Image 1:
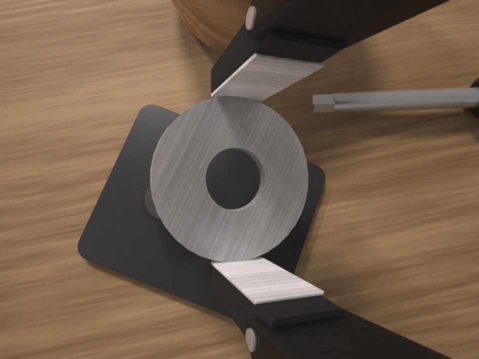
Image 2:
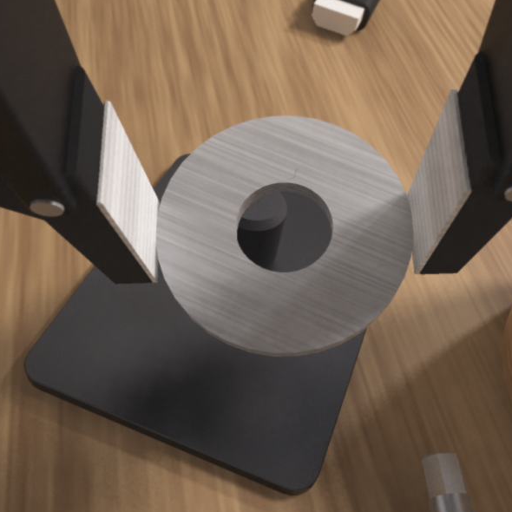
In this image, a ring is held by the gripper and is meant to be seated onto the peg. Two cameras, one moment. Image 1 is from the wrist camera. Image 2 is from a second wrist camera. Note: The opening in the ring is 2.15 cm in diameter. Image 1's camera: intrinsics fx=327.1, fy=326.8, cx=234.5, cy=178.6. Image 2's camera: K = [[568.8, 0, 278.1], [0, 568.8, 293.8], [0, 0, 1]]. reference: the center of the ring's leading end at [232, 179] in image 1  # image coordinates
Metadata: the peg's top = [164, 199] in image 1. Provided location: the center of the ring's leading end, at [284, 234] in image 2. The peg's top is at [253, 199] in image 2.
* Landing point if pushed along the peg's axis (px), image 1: [231, 186]
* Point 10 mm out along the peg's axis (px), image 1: [158, 195]
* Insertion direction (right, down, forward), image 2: [-0.16, 0.58, 0.80]
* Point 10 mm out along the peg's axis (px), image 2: [258, 172]
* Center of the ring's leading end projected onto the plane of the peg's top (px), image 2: [272, 278]
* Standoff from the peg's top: 16.8 mm
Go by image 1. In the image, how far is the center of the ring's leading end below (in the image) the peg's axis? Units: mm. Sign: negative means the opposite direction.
-5.1
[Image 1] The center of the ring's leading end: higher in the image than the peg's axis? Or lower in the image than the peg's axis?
Higher
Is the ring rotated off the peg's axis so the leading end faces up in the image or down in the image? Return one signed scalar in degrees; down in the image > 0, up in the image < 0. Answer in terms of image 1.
-10
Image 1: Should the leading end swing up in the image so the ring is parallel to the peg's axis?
No
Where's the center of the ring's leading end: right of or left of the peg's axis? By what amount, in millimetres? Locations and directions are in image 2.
Right, 9.1 mm
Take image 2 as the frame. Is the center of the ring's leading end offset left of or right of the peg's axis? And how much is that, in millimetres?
Right, 9.1 mm
